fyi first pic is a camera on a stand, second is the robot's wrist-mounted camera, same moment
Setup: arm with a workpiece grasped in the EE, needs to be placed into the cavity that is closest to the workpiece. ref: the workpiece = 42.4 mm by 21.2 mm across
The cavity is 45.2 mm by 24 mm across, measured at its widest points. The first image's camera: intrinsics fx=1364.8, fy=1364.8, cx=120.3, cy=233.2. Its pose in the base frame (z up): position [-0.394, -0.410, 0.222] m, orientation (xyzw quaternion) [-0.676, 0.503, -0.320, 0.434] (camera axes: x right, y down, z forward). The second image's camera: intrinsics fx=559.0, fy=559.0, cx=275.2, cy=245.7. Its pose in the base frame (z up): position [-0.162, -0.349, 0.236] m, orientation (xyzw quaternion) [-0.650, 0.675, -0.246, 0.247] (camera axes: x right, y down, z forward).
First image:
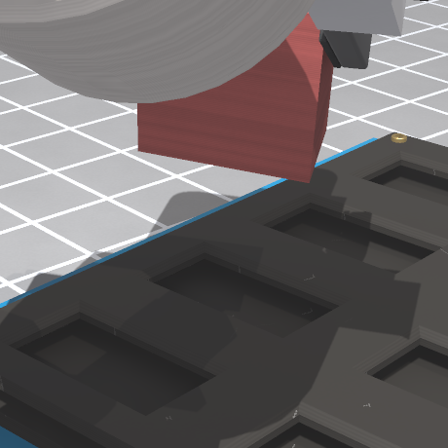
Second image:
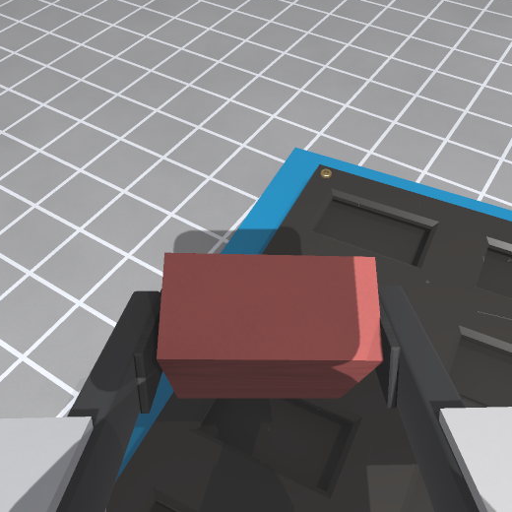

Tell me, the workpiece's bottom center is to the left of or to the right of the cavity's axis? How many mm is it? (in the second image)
4 mm left
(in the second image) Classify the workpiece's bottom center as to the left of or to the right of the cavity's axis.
Left
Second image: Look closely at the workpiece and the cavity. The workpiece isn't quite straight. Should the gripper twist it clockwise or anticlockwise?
clockwise
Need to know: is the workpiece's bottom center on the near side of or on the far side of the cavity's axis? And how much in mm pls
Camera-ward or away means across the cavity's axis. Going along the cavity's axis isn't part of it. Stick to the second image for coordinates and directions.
2 mm to the far side
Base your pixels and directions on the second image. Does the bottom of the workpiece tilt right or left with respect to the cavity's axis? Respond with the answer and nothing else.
Left
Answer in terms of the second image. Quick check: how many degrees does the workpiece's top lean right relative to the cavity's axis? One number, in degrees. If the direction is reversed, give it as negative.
4
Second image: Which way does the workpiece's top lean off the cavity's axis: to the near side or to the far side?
Near side
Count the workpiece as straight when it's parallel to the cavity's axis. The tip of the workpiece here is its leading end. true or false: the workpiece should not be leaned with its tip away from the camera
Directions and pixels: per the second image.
true
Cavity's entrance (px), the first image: (240, 286)
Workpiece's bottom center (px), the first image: (232, 140)
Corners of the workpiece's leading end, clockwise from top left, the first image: (161, 100), (326, 129), (309, 183), (137, 151)
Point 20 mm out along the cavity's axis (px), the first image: (243, 215)
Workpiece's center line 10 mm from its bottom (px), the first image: (234, 108)
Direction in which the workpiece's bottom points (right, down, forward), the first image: [0.01, 0.74, 0.68]
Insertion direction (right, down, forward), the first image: [0.00, 0.91, 0.42]
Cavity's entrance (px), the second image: (275, 423)
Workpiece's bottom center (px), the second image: (259, 358)
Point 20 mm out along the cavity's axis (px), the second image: (274, 394)
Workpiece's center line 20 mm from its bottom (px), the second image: (263, 339)
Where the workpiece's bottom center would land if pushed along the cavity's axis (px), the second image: (263, 418)
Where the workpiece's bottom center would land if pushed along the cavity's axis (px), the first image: (228, 281)
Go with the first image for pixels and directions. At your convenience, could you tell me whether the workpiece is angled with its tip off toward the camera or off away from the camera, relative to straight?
Away
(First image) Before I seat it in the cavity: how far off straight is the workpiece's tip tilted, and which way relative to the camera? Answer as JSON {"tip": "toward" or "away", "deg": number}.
{"tip": "away", "deg": 18}
